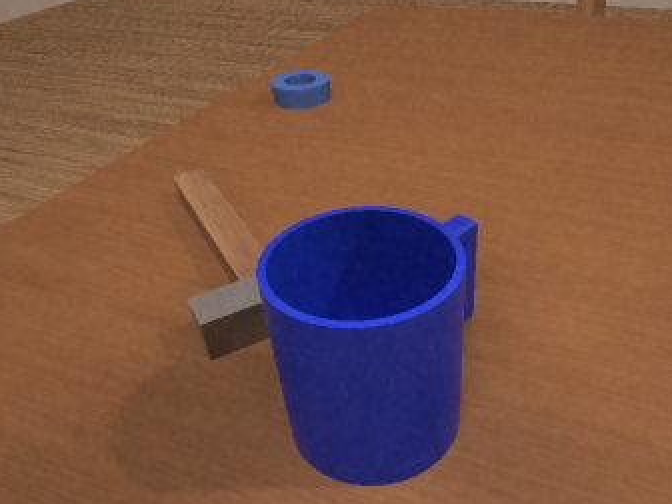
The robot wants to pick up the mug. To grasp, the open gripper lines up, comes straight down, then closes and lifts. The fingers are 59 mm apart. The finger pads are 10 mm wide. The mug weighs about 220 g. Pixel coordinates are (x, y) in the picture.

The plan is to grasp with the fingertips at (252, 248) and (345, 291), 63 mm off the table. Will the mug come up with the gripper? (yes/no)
yes
